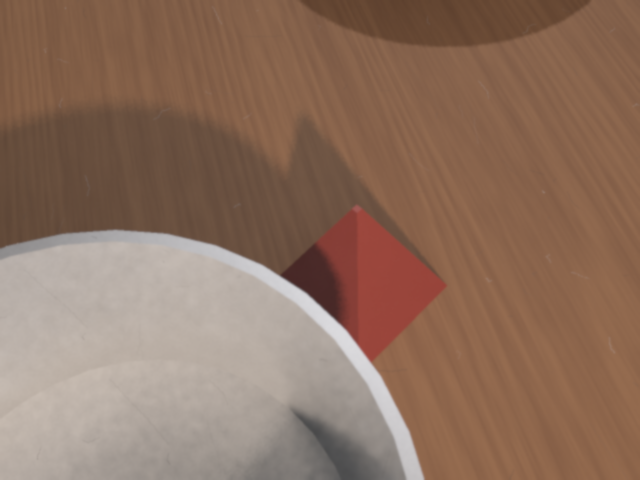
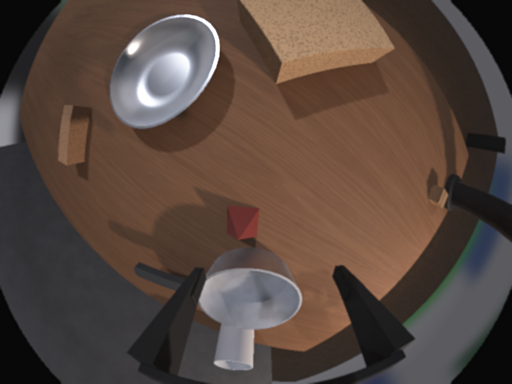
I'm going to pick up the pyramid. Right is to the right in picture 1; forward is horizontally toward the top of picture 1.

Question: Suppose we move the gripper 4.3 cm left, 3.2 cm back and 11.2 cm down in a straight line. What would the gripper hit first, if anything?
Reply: The pan
